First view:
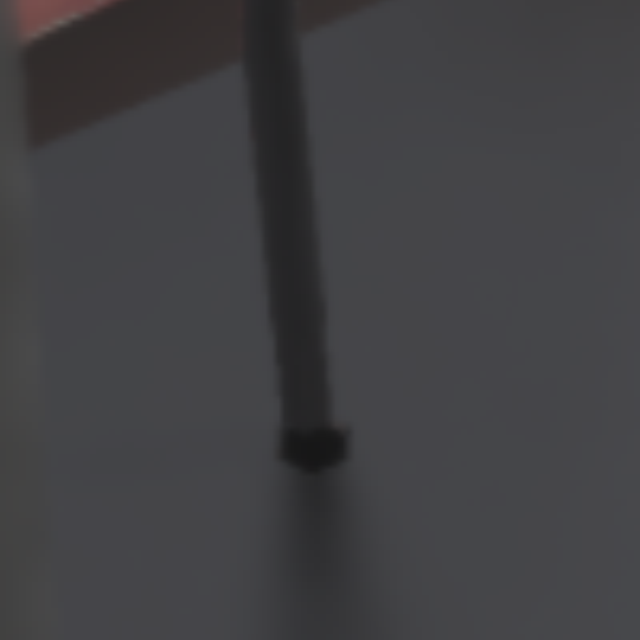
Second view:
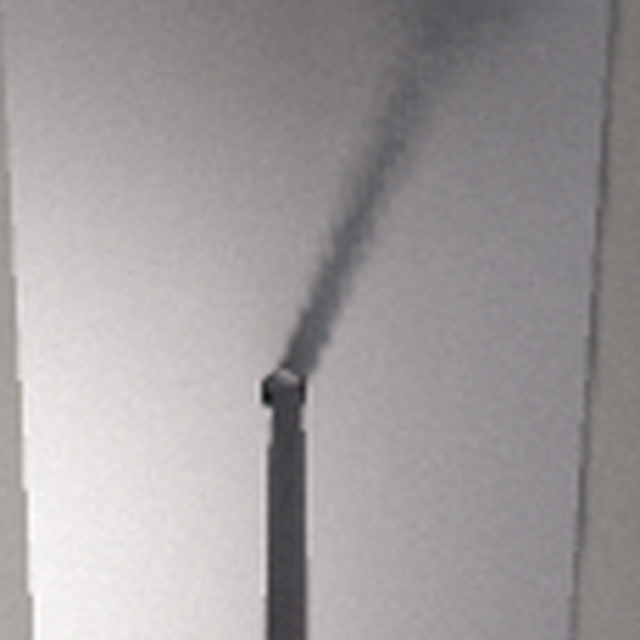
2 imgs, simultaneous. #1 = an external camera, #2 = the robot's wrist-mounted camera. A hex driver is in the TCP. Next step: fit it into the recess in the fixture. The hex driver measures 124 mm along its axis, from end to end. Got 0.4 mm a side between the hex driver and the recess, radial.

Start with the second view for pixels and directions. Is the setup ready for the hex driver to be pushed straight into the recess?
Yes. It's lined up and straight, so push it straight in.
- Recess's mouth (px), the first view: (313, 442)
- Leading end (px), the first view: (308, 413)
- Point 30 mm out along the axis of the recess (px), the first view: (286, 147)
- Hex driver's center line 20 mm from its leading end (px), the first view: (288, 219)
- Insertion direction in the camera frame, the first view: [0.03, 0.53, 0.85]
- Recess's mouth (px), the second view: (284, 392)
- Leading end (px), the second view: (287, 401)
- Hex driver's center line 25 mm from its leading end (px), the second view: (287, 495)
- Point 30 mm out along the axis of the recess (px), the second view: (283, 506)
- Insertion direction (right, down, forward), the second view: [-0.02, -0.54, 0.84]
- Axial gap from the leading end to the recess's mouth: 0.0027 m
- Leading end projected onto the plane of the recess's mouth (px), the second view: (287, 391)
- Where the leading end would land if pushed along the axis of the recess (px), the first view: (310, 439)
